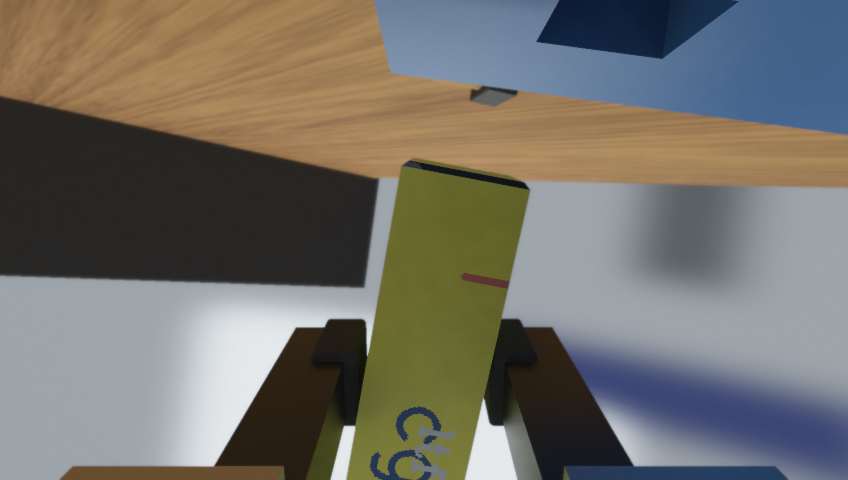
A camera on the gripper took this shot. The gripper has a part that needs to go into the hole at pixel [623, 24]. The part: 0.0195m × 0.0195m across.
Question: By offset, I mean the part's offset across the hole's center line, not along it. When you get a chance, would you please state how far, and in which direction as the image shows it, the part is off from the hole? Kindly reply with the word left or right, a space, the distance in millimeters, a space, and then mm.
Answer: left 21.1 mm
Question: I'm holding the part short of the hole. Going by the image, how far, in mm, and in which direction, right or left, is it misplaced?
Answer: 21.1 mm, left
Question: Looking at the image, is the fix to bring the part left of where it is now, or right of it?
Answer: The fix is to bring it right.
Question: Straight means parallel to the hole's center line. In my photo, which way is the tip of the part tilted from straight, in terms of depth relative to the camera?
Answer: Toward the camera
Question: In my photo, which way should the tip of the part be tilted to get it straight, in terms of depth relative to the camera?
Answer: Away from the camera
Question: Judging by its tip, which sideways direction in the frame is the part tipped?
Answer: Right
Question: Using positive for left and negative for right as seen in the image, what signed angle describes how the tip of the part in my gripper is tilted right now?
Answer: -5°
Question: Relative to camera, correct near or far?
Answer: Near
